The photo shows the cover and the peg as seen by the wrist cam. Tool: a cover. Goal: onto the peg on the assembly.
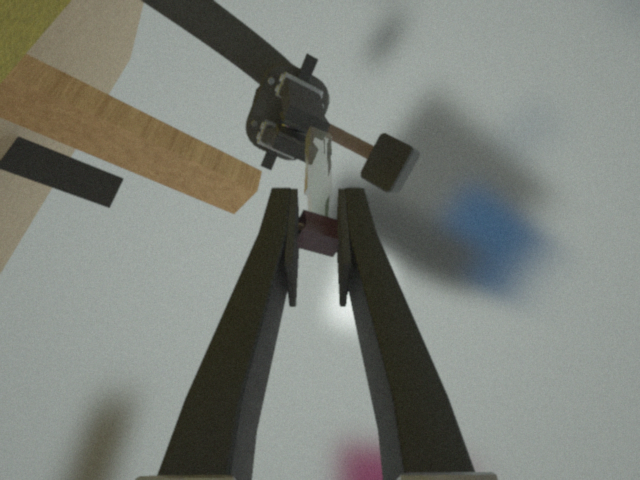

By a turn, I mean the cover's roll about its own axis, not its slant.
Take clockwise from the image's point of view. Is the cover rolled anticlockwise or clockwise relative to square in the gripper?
Clockwise
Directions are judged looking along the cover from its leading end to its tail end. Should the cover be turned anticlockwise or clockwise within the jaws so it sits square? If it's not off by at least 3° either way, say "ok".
Clockwise
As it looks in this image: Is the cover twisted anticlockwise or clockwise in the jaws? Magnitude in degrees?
22° clockwise
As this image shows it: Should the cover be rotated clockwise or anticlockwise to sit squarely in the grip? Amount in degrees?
22° anticlockwise
